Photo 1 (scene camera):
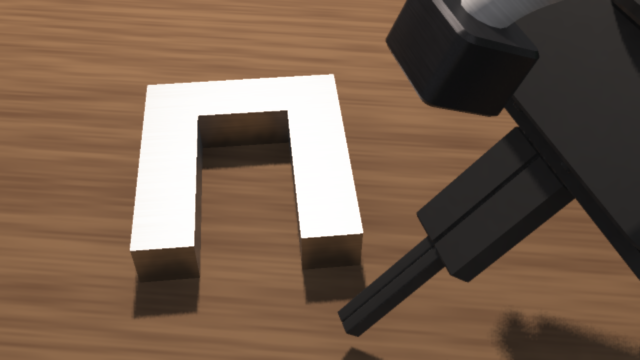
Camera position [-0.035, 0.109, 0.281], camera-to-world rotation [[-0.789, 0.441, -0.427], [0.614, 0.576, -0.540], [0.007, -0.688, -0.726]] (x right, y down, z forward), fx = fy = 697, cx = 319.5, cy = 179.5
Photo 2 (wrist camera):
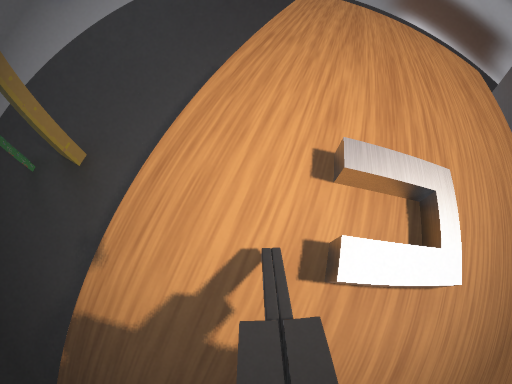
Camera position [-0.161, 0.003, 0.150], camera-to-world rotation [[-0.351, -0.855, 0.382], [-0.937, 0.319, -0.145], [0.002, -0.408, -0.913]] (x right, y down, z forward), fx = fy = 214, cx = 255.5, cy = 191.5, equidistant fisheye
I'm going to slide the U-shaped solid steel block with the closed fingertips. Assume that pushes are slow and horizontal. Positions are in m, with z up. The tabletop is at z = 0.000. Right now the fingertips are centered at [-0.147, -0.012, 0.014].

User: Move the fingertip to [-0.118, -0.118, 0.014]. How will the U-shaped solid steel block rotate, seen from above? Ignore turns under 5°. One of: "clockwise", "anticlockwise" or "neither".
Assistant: clockwise

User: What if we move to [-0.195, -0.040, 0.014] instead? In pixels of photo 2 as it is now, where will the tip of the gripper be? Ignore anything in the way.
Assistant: [337, 302]
